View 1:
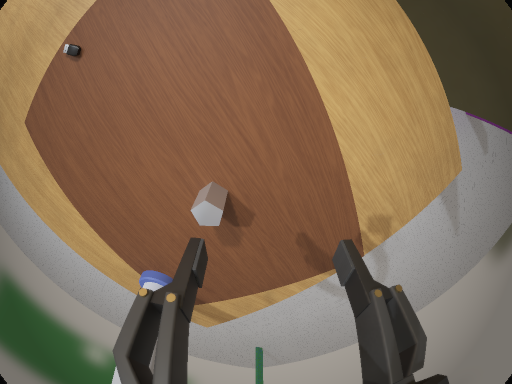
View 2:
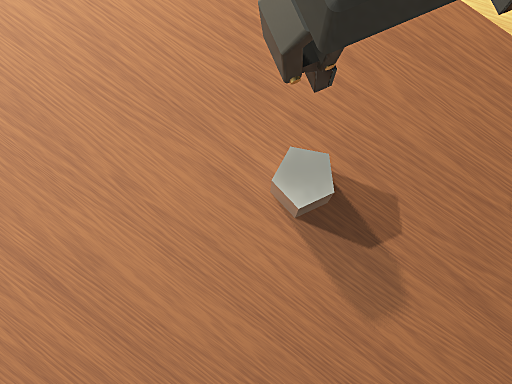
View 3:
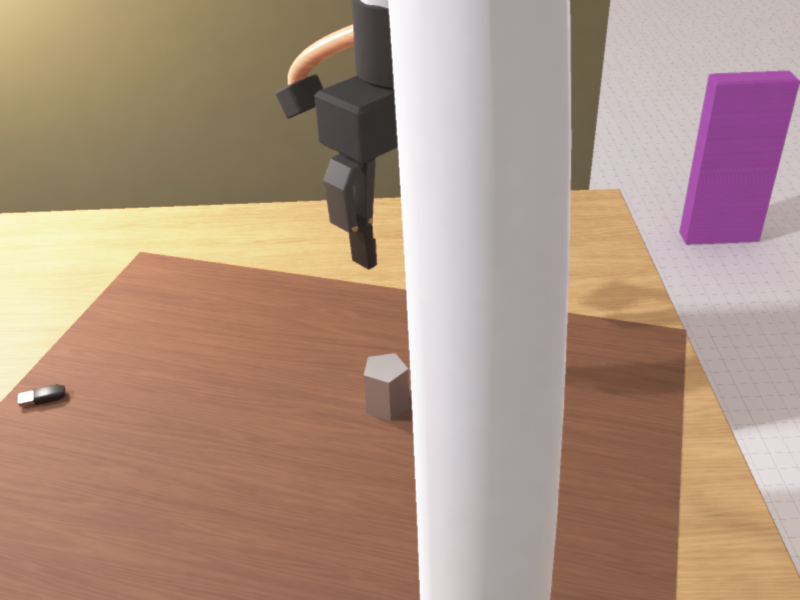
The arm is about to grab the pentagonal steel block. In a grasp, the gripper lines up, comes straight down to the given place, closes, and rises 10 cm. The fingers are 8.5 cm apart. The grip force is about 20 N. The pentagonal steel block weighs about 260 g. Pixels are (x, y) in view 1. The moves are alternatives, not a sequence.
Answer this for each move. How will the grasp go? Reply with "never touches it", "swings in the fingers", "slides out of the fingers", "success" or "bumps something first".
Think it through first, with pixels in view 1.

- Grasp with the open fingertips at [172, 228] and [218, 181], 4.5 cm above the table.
Way in: clear.
Between the pads: nothing. They close 0.4 cm short of it.
Answer: never touches it

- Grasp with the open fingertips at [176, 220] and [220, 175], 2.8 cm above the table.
Way in: clear.
The fingers overlap it by 1.3 cm from their tips.
Width at the pads: 2.5 cm
Once gripped, the pads press on it about 20° from head-on.
Weight: about 260 g
Center of mass: [210, 204], 1.3 cm horizontally from the middle of where it's gripped
The pads can hold that.
Answer: success

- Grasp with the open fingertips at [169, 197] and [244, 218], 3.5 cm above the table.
Way in: clear.
The fingers overlap it by 0.6 cm from their tips.
Width at the pads: 3.3 cm
Once gripped, the pads press on it head-on.
Weight: about 260 g
Center of mass: [210, 204], 0.4 cm horizontally from the middle of where it's gripped
The pads can hold that.
Answer: success

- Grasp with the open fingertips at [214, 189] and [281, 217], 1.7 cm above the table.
Way in: a finger hits the pentagonal steel block at [206, 208].
Answer: bumps something first

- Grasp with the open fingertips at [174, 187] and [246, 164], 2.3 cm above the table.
Way in: clear.
Between the pads: nothing. They close 0.7 cm to the side of it.
Answer: never touches it

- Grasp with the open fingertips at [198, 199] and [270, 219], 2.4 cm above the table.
Way in: a finger hits the pentagonal steel block at [193, 208].
Answer: bumps something first
